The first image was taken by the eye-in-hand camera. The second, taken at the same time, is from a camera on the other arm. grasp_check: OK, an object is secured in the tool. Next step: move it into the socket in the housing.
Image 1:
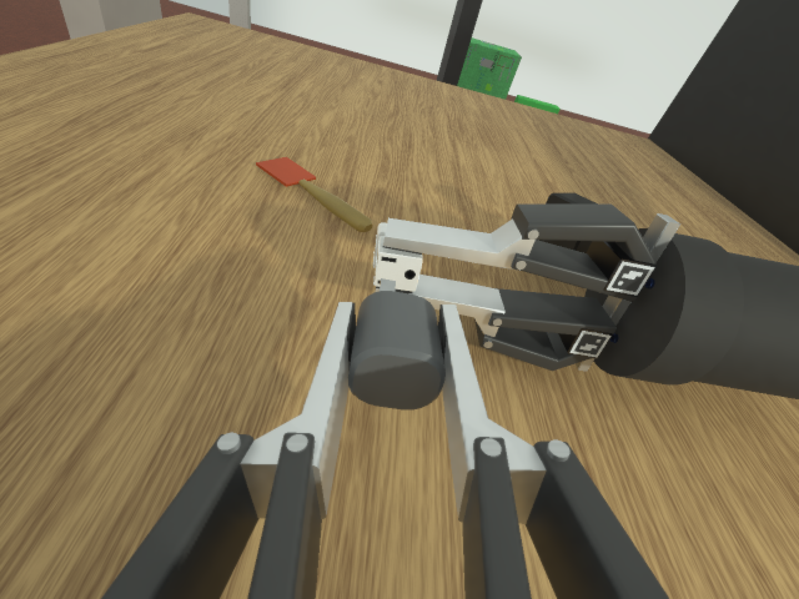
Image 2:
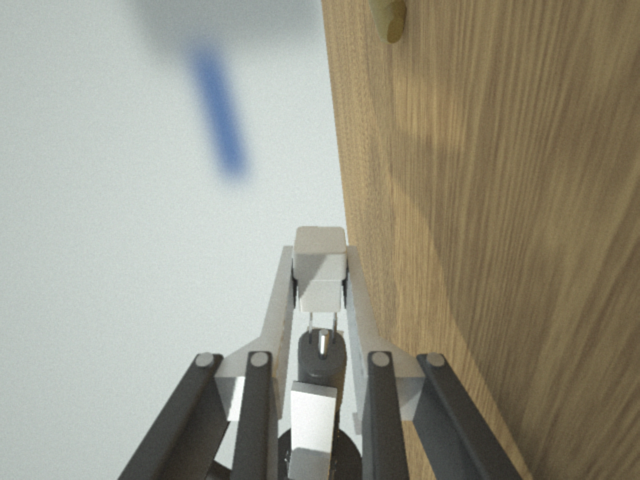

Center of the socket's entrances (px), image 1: (397, 272)
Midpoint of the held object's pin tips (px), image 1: (396, 295)
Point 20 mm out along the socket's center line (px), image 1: (397, 296)
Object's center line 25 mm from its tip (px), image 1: (396, 329)
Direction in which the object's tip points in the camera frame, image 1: [-0.01, -0.53, 0.85]
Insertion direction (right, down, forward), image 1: [0.00, -0.56, 0.83]
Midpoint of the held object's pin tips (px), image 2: (323, 322)
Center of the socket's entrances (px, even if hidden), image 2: (319, 297)
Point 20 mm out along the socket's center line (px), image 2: (319, 328)
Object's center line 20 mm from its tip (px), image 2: (322, 350)
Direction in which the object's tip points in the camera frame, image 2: [0.04, -0.87, -0.48]
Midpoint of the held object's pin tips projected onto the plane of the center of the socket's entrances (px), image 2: (324, 297)
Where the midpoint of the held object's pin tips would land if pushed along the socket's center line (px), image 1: (396, 276)
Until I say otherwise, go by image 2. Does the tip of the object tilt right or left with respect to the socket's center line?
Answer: Right
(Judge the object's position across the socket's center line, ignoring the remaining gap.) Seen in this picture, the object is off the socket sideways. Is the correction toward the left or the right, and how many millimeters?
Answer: Toward the left, 1.9 mm
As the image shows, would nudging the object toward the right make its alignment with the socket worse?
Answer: Yes
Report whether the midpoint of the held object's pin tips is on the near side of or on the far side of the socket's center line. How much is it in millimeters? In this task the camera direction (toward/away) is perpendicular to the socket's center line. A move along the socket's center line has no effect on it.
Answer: Far side, 0.1 mm
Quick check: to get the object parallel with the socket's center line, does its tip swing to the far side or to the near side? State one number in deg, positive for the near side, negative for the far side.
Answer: 0
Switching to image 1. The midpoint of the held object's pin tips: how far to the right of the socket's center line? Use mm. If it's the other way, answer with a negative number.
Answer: -0.4
